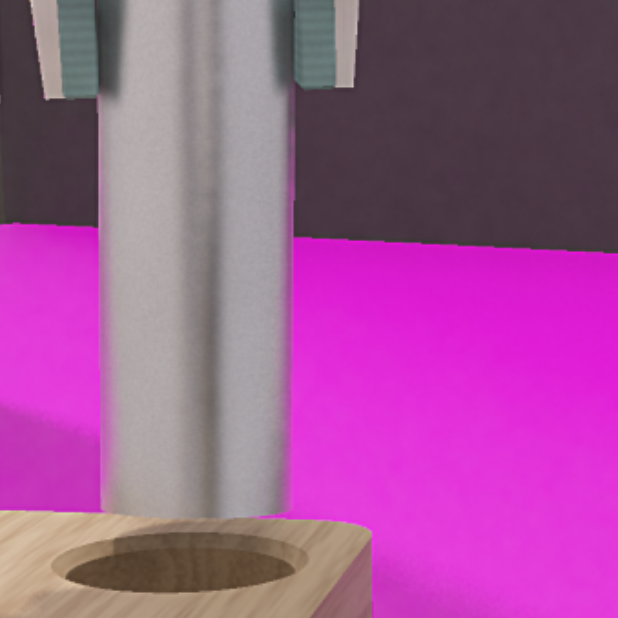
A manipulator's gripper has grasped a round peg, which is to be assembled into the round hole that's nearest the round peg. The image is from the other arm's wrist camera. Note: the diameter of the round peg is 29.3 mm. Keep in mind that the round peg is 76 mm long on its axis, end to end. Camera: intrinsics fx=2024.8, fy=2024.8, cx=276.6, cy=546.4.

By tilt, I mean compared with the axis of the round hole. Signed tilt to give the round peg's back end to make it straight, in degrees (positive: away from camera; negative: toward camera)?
-6°

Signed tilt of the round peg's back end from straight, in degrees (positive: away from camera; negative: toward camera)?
+6°

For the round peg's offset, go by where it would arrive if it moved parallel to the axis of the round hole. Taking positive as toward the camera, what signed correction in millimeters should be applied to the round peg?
+13.4 mm

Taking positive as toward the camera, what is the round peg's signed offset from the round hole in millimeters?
-13.4 mm

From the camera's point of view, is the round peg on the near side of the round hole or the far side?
The far side.

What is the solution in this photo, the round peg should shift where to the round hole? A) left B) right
A
